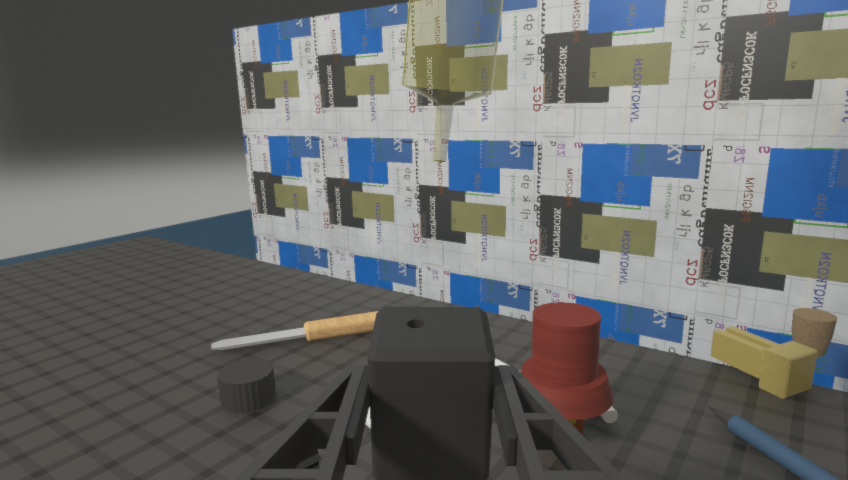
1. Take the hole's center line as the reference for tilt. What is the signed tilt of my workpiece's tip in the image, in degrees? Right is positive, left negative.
-6°
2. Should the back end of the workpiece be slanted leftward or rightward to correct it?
It should be slanted leftward.
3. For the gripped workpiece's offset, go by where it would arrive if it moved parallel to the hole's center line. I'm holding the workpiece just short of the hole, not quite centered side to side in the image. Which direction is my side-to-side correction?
Leftward.
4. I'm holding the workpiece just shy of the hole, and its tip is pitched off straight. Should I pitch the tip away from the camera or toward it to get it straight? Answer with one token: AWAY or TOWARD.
AWAY
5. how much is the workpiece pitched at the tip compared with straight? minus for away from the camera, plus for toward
+4°
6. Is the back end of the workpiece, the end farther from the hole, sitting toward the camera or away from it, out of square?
Away from it
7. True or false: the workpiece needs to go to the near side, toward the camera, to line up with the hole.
True
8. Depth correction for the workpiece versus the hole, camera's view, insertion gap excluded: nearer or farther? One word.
nearer
